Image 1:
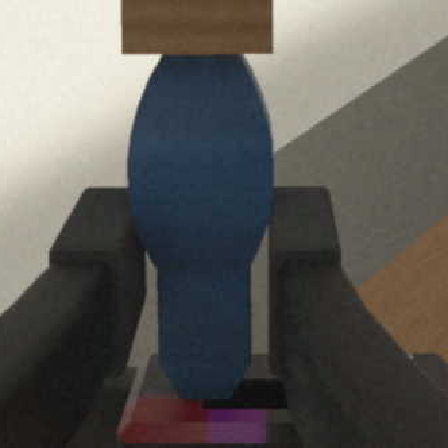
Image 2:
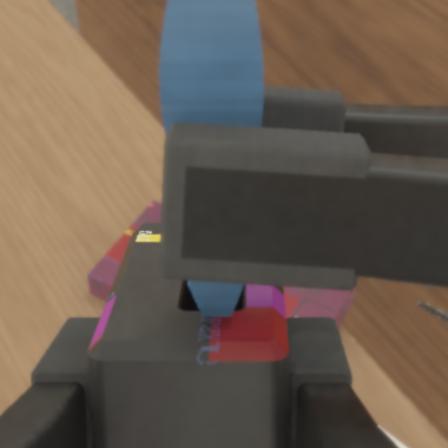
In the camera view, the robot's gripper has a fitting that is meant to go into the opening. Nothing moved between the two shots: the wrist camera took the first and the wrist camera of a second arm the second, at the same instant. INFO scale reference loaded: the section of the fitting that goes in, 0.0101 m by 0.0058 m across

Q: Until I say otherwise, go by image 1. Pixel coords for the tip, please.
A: (206, 392)

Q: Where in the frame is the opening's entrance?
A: (253, 393)

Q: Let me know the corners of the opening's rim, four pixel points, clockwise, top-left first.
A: (205, 380), (303, 379), (305, 407), (200, 408)

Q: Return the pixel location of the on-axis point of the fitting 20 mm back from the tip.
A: (204, 219)

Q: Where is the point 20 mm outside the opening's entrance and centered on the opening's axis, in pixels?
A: (253, 220)

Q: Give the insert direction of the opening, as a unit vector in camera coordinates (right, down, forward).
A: [0.00, 0.99, 0.12]

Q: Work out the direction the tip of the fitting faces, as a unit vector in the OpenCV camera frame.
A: [0.00, 0.99, 0.12]

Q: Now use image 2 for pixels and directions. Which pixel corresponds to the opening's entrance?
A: (213, 288)

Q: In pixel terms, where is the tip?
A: (217, 305)

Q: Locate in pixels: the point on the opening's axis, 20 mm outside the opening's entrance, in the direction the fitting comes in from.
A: (210, 122)

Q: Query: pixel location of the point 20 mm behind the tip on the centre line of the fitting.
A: (215, 130)

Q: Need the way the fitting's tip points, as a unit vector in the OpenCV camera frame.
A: [0.01, 0.95, 0.30]

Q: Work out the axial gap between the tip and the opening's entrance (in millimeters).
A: 0.4 mm

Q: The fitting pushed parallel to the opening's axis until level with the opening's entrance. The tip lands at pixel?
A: (218, 308)

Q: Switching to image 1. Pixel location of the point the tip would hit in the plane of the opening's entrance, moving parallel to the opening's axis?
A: (206, 396)

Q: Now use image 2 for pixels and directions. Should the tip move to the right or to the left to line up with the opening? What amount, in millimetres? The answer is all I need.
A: left, 0.5 mm

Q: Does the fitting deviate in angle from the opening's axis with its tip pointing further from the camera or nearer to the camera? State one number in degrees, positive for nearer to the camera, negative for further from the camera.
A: 0

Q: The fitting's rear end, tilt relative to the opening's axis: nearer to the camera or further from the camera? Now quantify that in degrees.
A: 0°

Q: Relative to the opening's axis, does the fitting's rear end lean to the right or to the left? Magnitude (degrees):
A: 0°

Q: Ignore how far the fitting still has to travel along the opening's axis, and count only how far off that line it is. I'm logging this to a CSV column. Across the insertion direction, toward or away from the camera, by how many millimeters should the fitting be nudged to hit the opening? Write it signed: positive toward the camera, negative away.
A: -5.3

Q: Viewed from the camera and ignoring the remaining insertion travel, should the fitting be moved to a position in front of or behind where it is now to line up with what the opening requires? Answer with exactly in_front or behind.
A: behind
